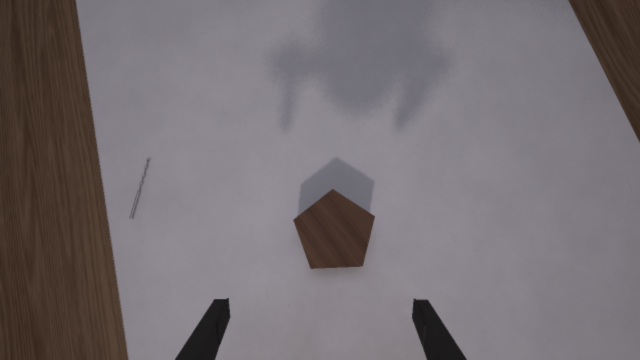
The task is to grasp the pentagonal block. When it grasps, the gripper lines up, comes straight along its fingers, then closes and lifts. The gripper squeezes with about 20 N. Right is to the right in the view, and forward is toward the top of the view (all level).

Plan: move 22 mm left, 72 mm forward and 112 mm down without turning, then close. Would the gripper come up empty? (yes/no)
yes

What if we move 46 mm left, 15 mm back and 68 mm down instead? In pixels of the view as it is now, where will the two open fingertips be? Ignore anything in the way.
(183, 318) and (315, 319)

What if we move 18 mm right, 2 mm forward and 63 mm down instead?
(283, 290) and (415, 291)

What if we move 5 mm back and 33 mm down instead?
(244, 308) and (397, 308)

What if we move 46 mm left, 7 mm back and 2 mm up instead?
(125, 324) and (311, 325)
